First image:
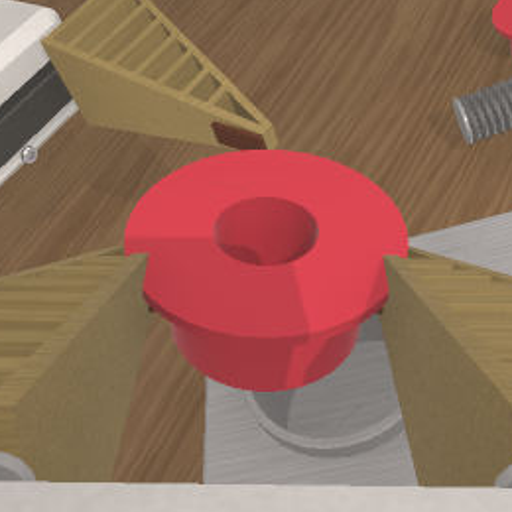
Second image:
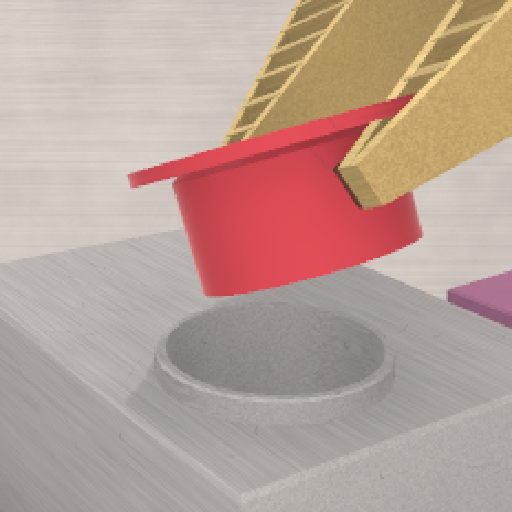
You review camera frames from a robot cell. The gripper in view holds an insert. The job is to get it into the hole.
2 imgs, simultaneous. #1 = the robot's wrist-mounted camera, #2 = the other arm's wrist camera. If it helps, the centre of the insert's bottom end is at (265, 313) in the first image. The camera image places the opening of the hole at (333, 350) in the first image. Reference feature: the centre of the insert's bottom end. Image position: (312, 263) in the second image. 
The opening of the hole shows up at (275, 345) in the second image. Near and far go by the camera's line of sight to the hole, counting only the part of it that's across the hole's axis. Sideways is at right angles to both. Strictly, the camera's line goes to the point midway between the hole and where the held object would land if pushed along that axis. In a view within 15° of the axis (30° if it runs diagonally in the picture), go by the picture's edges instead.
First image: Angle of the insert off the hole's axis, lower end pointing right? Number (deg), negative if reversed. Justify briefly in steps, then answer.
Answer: Lower end at (265, 313)
10 mm back along its center line: (265, 271)
If it were straight, that would be at (244, 279)
The difference has a component of 22.3 px right
At about 6.17 px/mm, that's 22.3 / 6.17 = 3.6 mm
Its rear end leans asin(3.6 / 10) = 21° that way, so its lower end points left
So: -21
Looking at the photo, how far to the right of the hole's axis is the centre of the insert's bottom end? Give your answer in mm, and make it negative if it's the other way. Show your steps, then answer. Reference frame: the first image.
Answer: Lower end at (265, 313), hole at (333, 350)
Gap along the axis ≈ 15.6 mm
Pushed straight in, it lands at (294, 361)
Its miss has a component of 39.3 px left
Scale that way ≈ 5.44 px/mm
Offset = 39.3 / 5.44 = 7.2 mm
So: -7.2
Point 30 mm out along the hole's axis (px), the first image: (279, 249)
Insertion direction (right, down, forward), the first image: [0.35, 0.67, 0.66]
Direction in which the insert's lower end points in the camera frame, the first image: [0.00, 0.78, 0.62]
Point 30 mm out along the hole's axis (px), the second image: (280, 154)
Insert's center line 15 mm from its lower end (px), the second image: (284, 161)
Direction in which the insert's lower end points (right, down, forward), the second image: [0.27, 0.95, 0.14]
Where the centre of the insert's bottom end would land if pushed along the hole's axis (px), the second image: (307, 362)
